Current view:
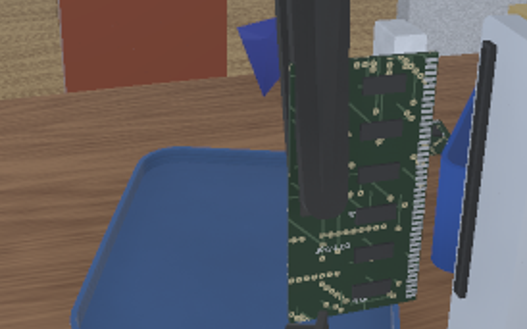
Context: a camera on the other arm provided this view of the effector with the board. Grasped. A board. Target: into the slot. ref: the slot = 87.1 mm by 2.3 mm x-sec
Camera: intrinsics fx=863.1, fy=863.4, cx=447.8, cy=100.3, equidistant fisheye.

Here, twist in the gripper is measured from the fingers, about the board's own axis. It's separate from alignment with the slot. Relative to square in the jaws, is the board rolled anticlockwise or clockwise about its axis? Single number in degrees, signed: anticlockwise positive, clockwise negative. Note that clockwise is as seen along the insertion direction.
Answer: -12

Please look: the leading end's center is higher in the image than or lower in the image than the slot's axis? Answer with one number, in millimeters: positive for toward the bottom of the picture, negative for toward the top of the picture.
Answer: -0.2

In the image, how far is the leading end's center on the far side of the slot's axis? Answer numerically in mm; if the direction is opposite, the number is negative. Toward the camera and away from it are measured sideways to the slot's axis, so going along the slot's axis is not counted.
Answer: -0.1
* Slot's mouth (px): [469, 179]
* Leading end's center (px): [425, 184]
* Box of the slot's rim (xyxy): [454, 50, 486, 290]
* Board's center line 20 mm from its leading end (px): [364, 193]
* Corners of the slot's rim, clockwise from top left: [482, 50], [486, 53], [457, 290], [454, 286]
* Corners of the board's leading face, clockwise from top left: [436, 57], [438, 59], [416, 295], [414, 292]
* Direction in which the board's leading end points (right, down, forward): [0.90, -0.09, 0.42]
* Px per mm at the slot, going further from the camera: 1.4
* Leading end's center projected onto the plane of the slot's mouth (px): [469, 178]
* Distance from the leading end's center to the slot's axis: 0.2 mm
